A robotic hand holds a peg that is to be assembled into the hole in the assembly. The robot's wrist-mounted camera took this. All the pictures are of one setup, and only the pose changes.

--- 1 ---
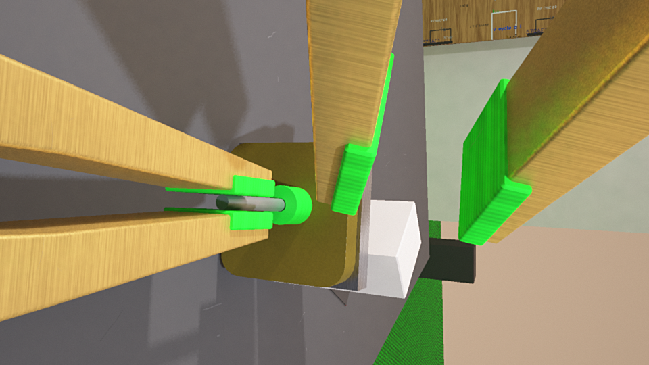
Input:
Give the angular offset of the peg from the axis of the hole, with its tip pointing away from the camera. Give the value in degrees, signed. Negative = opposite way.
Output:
0

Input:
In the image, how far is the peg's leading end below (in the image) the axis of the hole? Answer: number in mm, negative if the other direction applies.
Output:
0

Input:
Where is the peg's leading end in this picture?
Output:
(279, 204)

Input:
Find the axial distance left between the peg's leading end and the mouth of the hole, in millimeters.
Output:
0 mm

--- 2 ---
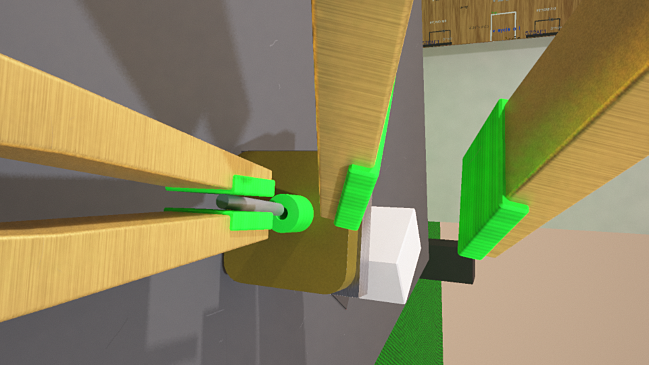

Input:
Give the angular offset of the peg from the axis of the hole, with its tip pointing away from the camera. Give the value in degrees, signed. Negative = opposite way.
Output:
0

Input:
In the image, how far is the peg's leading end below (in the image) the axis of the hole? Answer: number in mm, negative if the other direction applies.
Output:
-1

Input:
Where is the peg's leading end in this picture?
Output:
(278, 209)

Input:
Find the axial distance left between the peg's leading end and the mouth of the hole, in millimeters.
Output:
3 mm

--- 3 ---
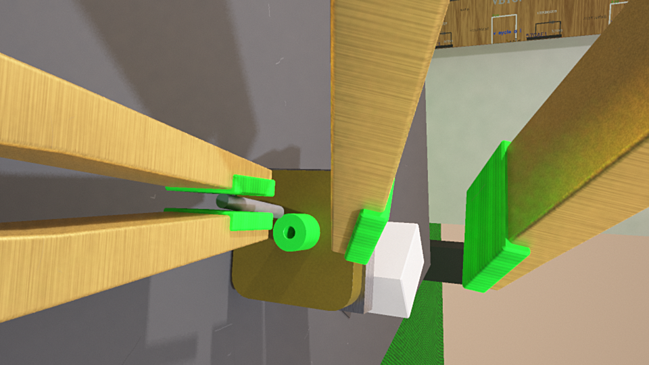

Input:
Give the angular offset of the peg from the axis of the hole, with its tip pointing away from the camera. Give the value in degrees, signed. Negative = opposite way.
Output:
0

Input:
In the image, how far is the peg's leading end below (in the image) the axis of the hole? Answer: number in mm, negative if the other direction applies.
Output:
-8

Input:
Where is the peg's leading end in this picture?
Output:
(278, 212)

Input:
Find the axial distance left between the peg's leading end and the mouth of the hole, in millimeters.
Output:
9 mm

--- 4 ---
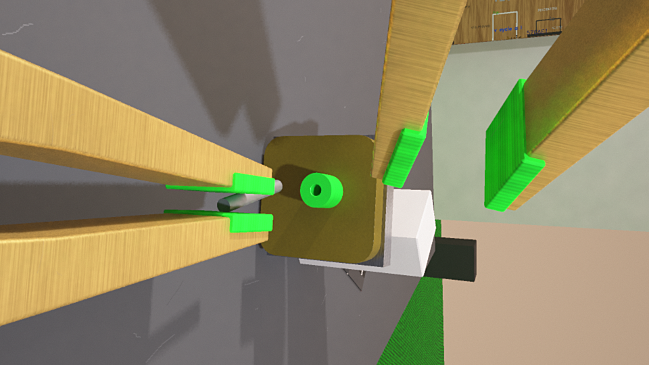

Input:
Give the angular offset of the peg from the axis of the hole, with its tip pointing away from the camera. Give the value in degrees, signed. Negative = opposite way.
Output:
4

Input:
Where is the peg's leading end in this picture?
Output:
(276, 186)

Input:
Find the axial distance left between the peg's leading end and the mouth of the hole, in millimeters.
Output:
26 mm

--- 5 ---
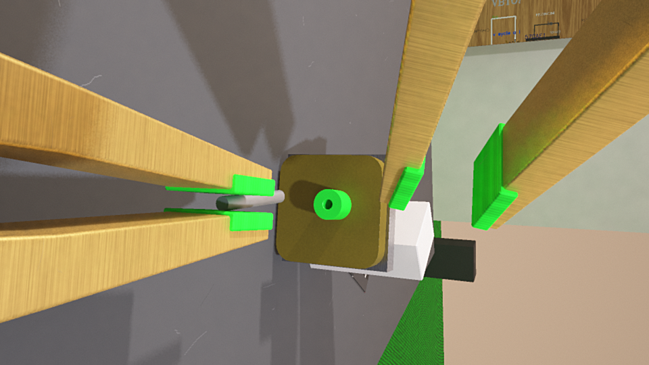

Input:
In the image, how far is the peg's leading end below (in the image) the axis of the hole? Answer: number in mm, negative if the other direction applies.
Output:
-2

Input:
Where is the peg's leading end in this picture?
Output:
(279, 196)

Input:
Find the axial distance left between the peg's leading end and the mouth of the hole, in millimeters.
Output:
52 mm

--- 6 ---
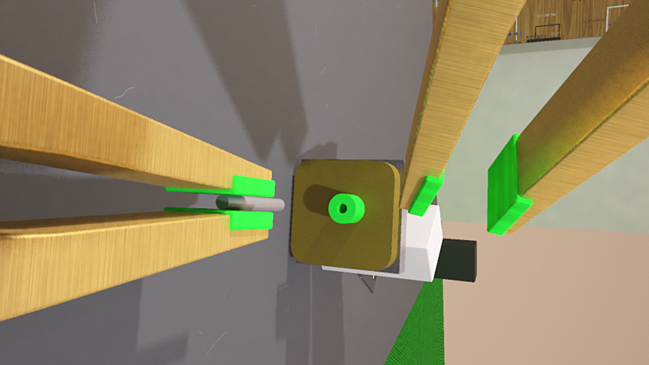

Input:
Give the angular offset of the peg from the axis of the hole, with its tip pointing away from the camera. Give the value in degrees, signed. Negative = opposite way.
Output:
0

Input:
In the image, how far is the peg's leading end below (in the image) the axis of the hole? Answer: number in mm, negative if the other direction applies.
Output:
0

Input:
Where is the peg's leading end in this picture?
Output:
(278, 205)

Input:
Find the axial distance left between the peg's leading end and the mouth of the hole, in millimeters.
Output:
61 mm

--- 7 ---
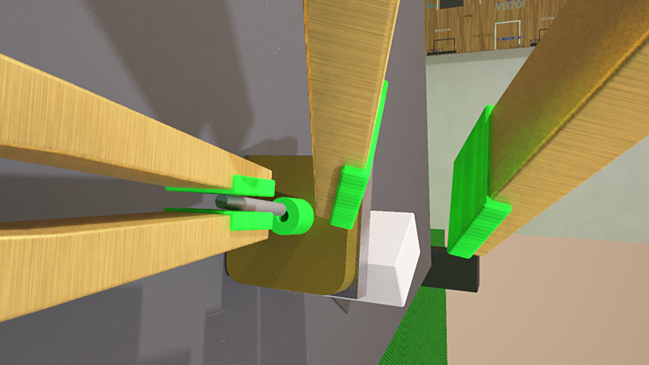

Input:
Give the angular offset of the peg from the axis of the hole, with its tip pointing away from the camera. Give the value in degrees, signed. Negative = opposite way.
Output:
-1

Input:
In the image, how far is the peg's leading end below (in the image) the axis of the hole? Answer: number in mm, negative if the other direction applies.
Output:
-2

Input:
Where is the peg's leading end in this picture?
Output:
(280, 209)

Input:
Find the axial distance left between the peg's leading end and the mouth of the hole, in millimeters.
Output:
8 mm

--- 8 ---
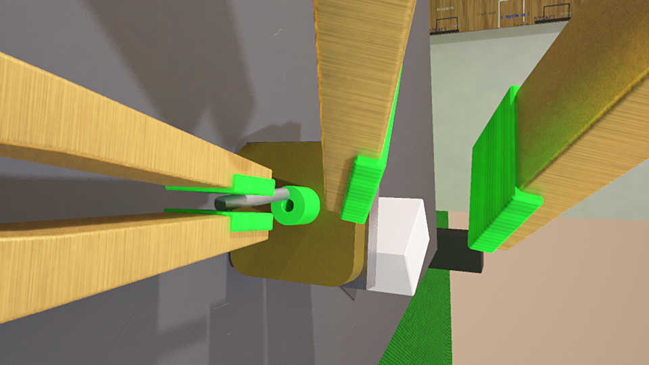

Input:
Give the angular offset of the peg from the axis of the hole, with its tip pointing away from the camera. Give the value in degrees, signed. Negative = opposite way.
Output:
-4

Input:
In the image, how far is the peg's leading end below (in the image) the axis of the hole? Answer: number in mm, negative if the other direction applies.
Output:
-4

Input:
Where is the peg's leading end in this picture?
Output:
(284, 194)

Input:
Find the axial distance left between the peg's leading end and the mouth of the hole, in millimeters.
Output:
2 mm
